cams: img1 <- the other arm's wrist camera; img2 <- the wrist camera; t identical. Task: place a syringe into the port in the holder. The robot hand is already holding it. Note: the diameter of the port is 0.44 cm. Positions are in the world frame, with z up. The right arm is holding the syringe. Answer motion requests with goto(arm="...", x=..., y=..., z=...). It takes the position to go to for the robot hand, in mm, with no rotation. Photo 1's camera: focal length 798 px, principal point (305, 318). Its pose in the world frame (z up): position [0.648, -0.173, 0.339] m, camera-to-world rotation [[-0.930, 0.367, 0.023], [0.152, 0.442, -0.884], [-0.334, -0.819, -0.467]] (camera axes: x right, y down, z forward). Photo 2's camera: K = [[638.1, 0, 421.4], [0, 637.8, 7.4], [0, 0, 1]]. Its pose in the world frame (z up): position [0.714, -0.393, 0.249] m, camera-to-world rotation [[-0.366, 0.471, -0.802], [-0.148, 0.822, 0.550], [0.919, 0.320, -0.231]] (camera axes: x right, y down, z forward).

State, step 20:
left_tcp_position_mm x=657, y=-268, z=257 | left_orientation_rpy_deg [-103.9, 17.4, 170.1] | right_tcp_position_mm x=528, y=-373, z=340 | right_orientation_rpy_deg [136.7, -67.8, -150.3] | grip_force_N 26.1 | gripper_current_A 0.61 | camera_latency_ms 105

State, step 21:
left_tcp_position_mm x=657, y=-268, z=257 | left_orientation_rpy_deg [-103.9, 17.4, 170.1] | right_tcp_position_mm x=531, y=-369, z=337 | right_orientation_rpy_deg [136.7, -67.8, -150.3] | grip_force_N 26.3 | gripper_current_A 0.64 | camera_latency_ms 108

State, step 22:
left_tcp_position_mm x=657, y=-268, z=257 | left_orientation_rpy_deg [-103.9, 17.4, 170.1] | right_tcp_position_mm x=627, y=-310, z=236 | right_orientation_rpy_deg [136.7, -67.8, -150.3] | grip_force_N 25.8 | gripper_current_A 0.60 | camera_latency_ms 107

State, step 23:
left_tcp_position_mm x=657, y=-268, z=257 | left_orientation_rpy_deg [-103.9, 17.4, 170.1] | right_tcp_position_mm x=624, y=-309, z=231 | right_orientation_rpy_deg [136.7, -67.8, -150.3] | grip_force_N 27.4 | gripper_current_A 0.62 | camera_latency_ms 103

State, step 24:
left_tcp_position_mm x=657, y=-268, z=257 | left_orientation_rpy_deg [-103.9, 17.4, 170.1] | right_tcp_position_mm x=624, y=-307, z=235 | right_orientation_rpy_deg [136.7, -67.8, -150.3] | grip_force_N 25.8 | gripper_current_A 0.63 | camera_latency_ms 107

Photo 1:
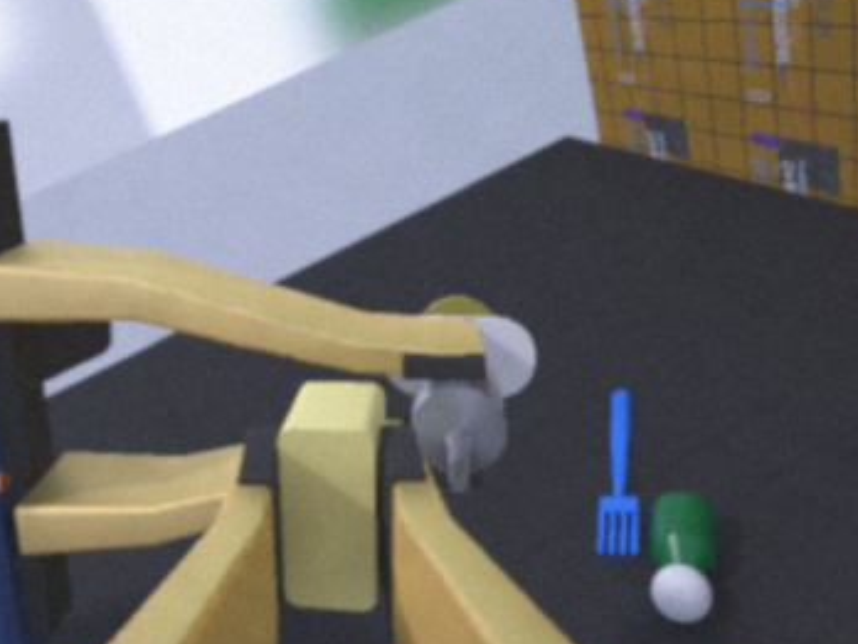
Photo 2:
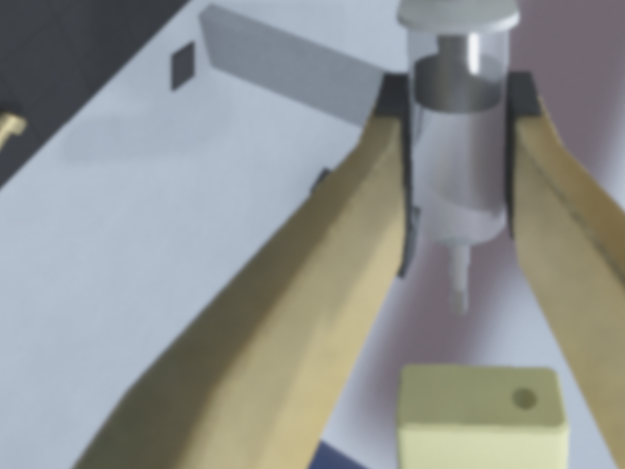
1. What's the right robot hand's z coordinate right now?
235 mm
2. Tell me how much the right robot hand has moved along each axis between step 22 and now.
x=-3, y=3, z=-1
